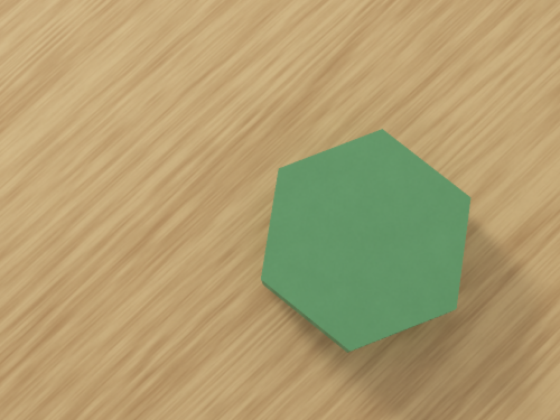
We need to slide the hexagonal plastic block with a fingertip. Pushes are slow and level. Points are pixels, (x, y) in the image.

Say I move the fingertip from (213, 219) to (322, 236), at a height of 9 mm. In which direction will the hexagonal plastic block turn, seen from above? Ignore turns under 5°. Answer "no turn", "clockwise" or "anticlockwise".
no turn
